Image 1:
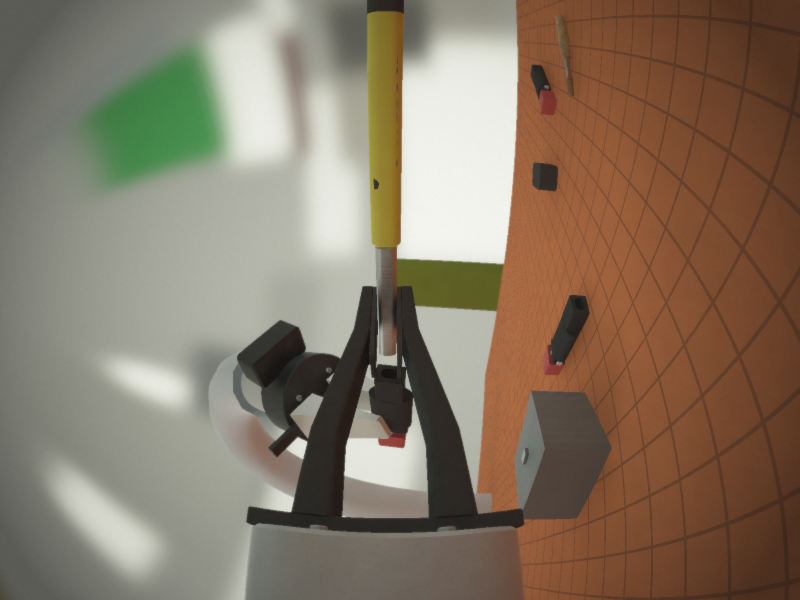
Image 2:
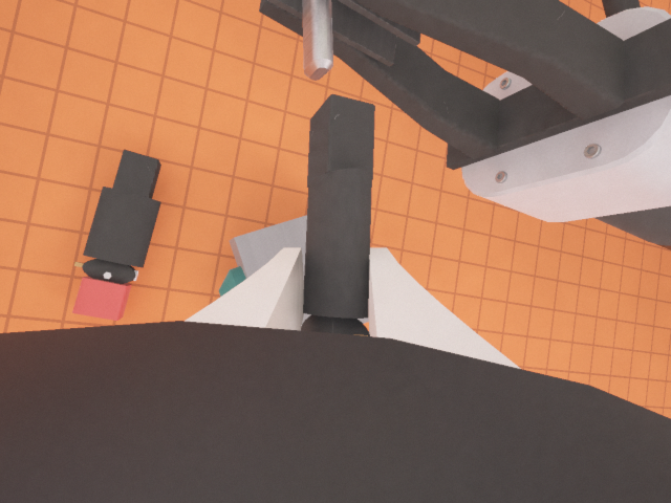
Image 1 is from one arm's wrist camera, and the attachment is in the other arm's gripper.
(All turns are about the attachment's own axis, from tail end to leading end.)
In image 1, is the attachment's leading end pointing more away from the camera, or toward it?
toward
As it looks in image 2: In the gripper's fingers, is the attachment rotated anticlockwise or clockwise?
clockwise
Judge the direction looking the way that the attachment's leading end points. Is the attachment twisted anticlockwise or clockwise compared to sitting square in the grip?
clockwise
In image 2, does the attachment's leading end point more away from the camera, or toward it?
away
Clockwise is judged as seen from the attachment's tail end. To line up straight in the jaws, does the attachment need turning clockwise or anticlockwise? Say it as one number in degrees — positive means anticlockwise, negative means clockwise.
26
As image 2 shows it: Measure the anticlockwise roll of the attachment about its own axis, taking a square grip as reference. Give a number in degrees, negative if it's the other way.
-26
